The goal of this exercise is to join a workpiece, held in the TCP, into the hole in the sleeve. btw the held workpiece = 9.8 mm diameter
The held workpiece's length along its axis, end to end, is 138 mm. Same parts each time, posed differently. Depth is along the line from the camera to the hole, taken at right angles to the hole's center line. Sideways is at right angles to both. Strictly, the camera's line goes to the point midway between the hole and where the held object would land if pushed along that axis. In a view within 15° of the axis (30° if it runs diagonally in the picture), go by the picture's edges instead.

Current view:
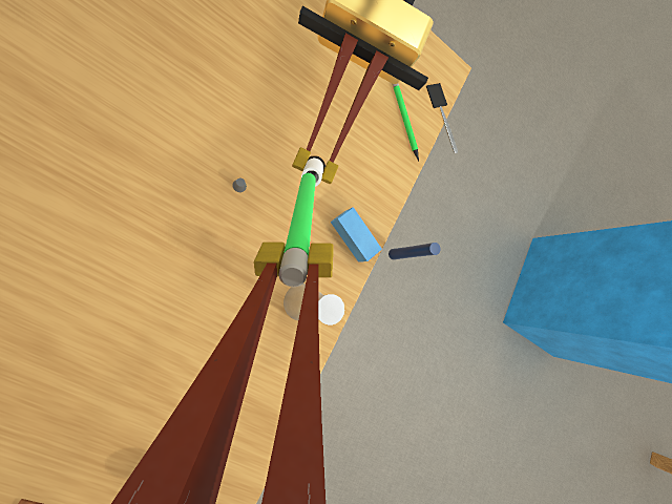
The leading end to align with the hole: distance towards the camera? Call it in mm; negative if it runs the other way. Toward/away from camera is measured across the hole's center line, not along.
-4
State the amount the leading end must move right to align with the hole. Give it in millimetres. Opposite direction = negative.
2
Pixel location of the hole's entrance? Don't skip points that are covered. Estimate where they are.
[311, 177]
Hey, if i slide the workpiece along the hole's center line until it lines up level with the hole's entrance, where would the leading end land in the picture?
[310, 171]

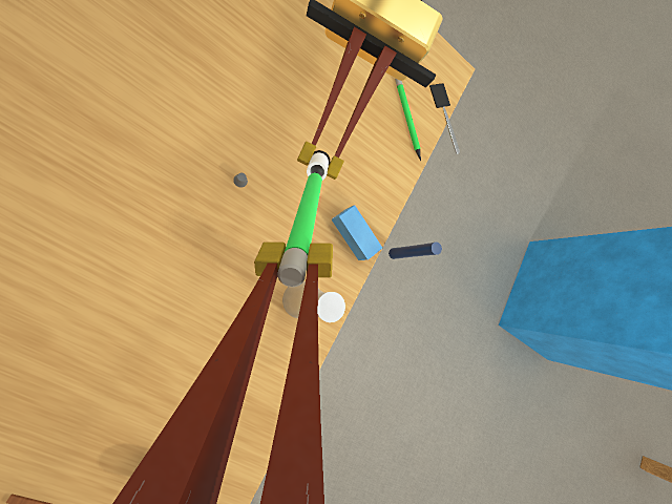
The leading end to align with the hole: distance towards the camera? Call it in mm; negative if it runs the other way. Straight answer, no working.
0
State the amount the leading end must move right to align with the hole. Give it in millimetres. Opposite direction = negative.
0
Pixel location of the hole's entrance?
[316, 171]
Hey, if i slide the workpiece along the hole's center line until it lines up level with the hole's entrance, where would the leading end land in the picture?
[316, 171]

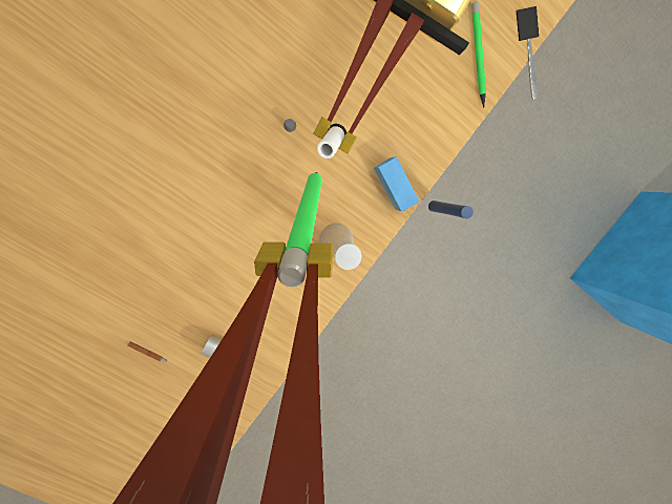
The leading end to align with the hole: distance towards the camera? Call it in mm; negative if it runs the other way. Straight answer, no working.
-3
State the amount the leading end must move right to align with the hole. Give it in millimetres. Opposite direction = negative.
-3
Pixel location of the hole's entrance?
[326, 150]
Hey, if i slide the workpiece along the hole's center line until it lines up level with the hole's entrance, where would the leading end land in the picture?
[331, 150]

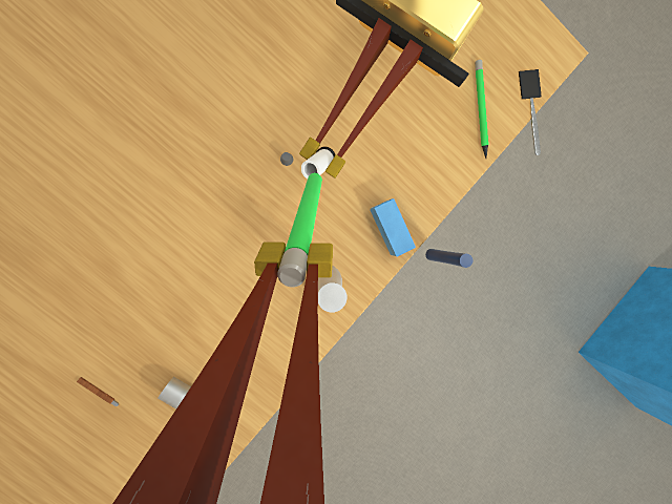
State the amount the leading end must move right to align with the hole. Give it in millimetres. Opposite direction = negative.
-6
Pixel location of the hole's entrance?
[310, 170]
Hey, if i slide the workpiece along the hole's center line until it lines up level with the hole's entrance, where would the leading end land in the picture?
[318, 171]

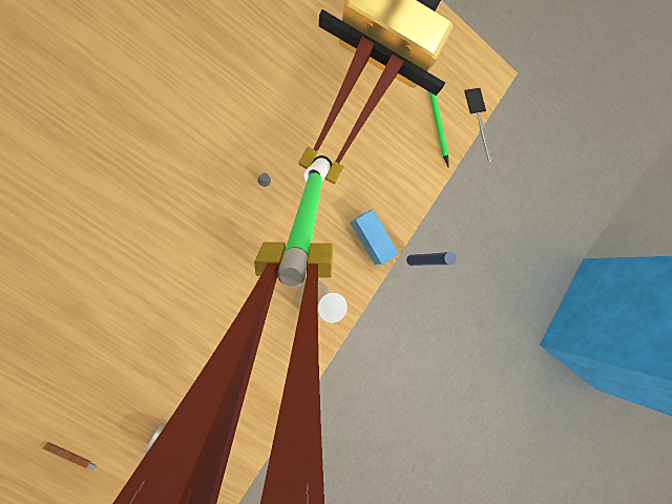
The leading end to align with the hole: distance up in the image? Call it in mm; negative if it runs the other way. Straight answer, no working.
-6
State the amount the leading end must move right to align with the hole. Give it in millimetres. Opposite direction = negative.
-5
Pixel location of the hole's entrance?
[313, 176]
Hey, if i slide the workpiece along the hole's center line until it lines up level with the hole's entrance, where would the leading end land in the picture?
[319, 169]

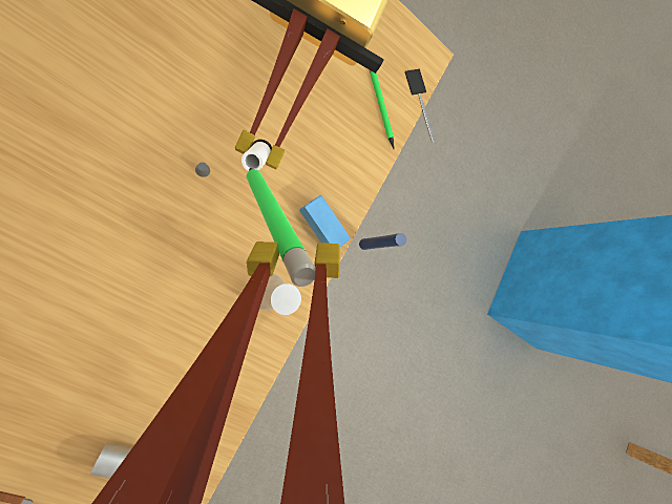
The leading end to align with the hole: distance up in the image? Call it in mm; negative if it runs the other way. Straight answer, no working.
3
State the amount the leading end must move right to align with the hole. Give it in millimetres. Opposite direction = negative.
1
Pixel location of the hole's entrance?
[252, 161]
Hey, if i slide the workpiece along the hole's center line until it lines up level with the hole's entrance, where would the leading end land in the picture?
[251, 166]

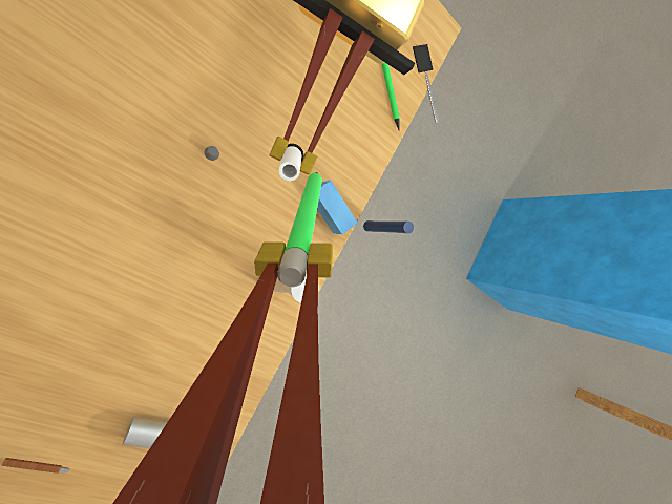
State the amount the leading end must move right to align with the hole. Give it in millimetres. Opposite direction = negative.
-20
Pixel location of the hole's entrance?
[289, 171]
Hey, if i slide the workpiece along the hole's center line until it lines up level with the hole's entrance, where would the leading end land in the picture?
[316, 172]

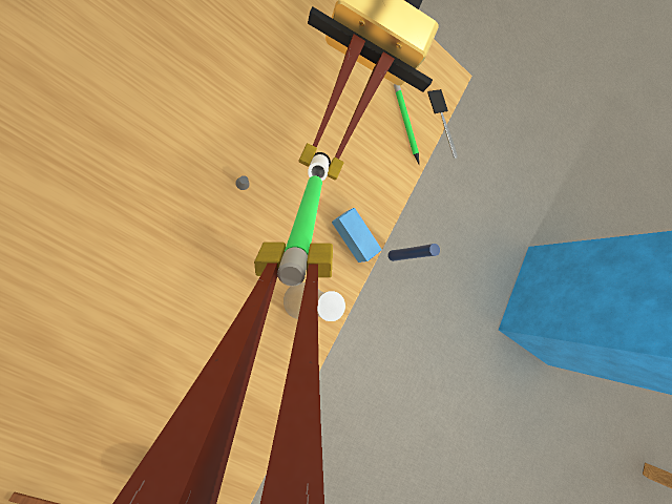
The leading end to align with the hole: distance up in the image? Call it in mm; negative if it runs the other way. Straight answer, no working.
0
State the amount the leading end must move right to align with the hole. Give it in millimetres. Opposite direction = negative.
0
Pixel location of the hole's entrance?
[317, 172]
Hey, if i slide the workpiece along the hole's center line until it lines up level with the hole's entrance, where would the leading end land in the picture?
[317, 172]
